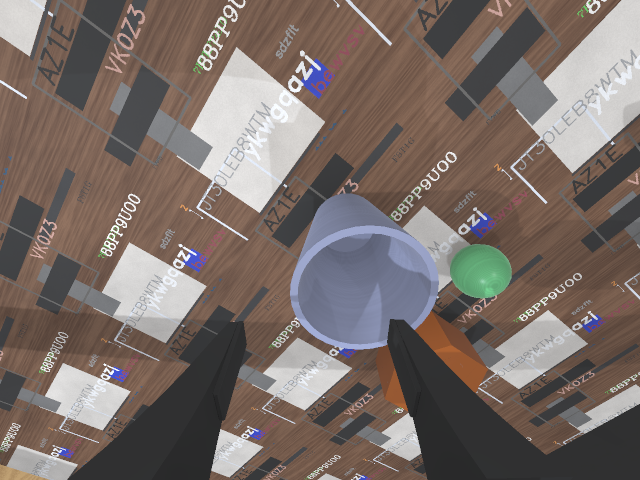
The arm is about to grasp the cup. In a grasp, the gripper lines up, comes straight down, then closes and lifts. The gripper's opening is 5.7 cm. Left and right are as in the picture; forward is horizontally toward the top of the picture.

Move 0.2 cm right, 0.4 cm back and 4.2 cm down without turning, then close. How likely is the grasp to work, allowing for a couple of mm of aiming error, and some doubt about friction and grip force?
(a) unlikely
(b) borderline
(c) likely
c

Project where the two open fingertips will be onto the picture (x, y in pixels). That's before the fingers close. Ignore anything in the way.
(267, 282) and (373, 280)

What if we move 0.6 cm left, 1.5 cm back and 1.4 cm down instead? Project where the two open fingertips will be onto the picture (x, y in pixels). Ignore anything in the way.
(242, 335) and (364, 334)

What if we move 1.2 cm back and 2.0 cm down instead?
(257, 321) and (375, 319)

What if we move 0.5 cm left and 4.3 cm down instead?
(253, 274) and (359, 273)
